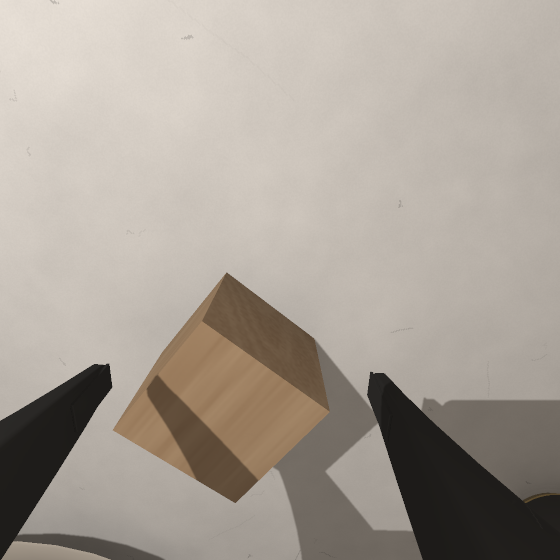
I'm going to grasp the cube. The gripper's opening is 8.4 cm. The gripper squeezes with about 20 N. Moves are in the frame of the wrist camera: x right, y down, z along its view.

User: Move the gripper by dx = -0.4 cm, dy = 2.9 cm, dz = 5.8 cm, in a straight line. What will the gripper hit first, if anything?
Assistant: The cube
